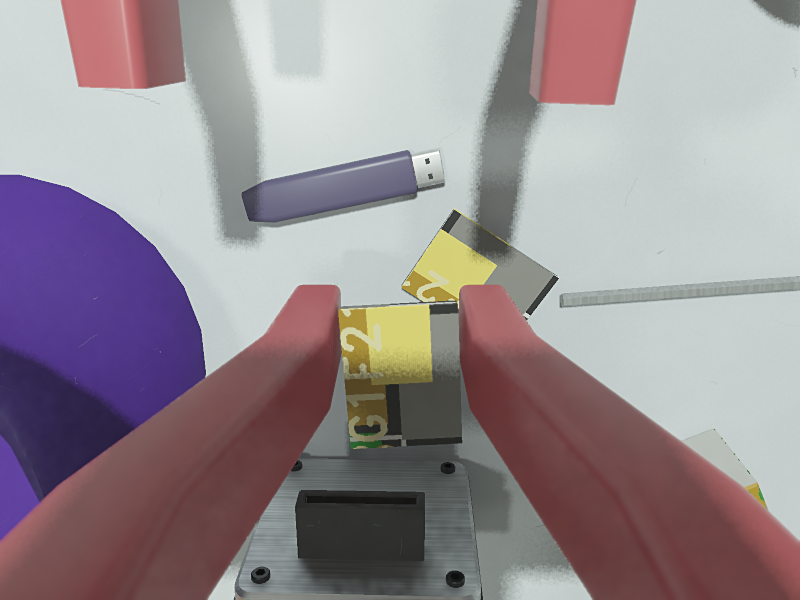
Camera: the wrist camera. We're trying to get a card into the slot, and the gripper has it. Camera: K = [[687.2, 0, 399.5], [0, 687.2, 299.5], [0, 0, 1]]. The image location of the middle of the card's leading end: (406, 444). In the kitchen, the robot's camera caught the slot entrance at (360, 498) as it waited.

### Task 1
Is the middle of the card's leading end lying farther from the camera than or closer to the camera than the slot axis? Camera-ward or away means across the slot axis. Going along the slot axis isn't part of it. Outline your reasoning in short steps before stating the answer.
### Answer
Leading end at (406, 444), slot at (360, 498)
Gap along the axis ≈ 13.2 mm
Pushed straight in, it lands at (406, 496)
Its miss has a component of 1.7 px farther from the camera
Scale that way ≈ 2.7 px/mm
Offset = 1.7 / 2.7 = 0.6 mm
Answer: Farther
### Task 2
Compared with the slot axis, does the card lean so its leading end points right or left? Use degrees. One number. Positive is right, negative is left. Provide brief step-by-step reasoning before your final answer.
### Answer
Leading end at (406, 444)
30 mm back along its center line: (398, 314)
If it were straight, that would be at (406, 314)
The difference has a component of 8.3 px left
At about 4.95 px/mm, that's 8.3 / 4.95 = 1.7 mm
Its back end leans asin(1.7 / 30) = 3° that way, so its leading end points right
Answer: 3
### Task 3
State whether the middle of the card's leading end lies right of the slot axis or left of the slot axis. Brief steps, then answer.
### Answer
Leading end at (406, 444), slot at (360, 498)
Gap along the axis ≈ 13.2 mm
Pushed straight in, it lands at (406, 496)
Its miss has a component of 45.4 px right
Scale that way ≈ 4.51 px/mm
Offset = 45.4 / 4.51 = 10.1 mm
Answer: Right
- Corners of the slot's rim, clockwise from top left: (306, 493), (416, 495), (416, 503), (304, 501)
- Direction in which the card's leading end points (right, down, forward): [0.06, 0.94, 0.32]
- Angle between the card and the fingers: 90 deg
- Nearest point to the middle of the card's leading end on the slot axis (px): (359, 446)
